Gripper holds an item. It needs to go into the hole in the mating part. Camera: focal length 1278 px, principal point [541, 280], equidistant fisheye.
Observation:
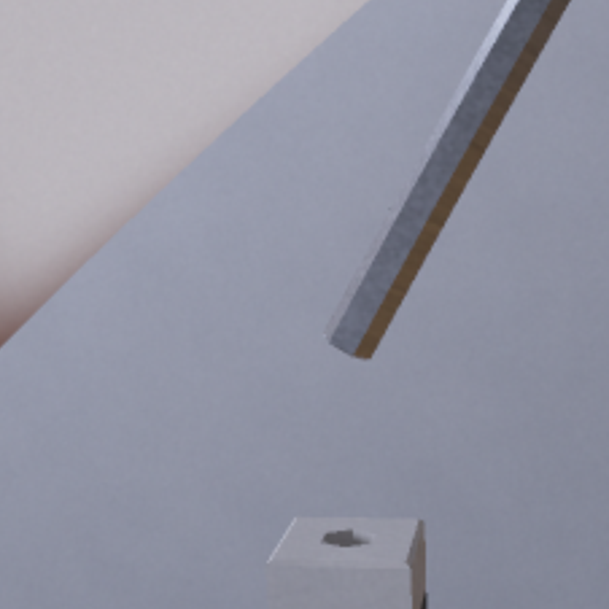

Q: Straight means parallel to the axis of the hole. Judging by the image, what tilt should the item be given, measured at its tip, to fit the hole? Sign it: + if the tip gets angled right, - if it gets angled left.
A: 29°
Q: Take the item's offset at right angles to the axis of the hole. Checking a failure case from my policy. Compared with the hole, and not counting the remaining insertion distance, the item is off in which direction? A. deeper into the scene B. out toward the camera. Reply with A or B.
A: A
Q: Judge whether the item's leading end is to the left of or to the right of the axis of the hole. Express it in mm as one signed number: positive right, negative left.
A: 0
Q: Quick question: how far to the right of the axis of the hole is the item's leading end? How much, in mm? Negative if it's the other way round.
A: 0
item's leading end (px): [345, 348]
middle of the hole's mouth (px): [348, 538]
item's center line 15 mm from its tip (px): [439, 177]
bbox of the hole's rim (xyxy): [321, 529, 375, 546]
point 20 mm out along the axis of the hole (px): [341, 281]
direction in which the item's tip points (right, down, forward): [-0.49, 0.87, 0.07]
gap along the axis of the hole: 15 mm
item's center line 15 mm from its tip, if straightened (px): [342, 152]
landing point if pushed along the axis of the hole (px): [350, 529]
